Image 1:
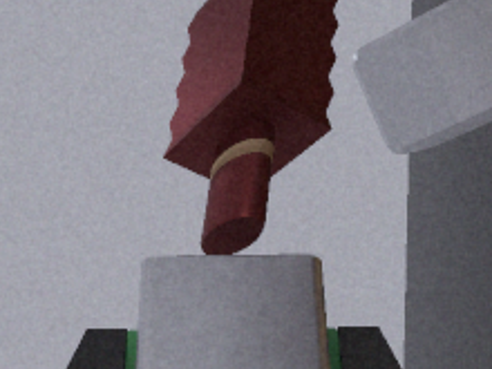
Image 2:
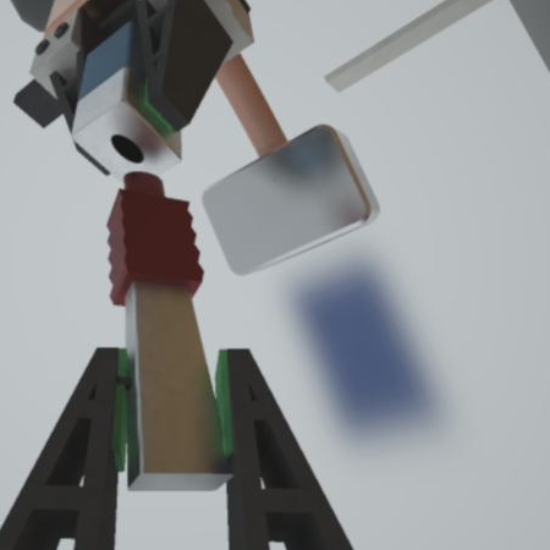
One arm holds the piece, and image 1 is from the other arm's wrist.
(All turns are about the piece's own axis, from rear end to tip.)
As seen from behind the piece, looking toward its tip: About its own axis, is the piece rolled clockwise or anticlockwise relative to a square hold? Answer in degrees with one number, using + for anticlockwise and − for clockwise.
-19.4
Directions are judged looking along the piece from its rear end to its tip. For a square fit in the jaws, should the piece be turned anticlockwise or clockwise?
Anticlockwise
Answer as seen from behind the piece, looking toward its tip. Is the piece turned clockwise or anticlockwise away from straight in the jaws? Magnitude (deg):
Clockwise, 19.4 degrees
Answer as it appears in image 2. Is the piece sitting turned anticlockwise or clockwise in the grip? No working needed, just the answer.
Clockwise
